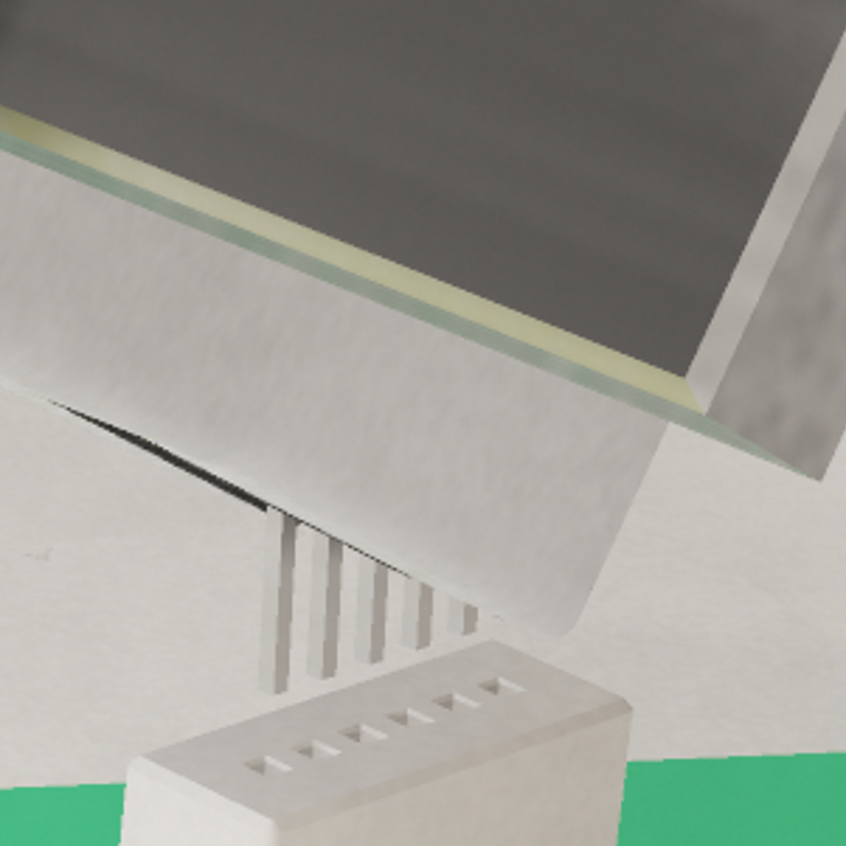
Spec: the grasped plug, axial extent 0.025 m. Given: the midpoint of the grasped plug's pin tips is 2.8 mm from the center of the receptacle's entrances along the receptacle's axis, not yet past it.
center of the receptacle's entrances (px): [386, 726]
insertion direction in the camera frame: [-0.08, 0.95, 0.31]
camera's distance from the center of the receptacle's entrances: 24.0 cm
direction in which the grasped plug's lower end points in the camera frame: [-0.03, 0.97, 0.25]
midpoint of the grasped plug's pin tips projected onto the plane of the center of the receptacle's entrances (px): [383, 725]
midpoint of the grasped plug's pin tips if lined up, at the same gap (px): [394, 654]
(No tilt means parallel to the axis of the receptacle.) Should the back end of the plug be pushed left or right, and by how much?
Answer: Right, 3°
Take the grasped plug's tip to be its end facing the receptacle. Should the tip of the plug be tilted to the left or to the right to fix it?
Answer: The tip should be tilted to the left.
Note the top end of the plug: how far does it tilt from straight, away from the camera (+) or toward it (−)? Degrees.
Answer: 3°
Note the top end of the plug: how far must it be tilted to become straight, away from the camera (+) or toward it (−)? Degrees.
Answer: -3°
